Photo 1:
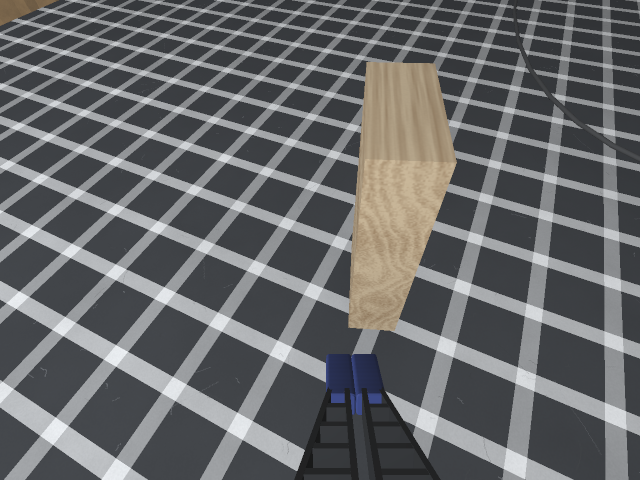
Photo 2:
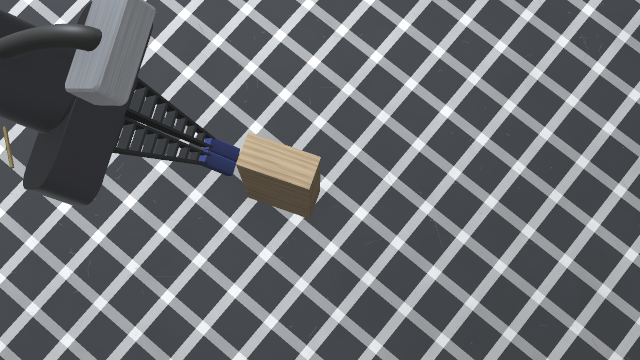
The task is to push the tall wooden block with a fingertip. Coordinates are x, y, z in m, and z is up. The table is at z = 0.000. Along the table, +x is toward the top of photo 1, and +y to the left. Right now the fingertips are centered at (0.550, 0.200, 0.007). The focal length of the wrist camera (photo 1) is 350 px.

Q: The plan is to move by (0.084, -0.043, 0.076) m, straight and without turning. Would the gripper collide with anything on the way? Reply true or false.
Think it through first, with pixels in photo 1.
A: Path of the gripper's tip: (351, 362) to (451, 101)
Height above the table: 0.007 m to 0.084 m
After 0.022 m, a finger hits the tall wooden block at (391, 308).
Answer: true

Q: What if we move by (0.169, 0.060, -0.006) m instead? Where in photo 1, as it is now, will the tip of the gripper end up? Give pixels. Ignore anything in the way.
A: (259, 140)
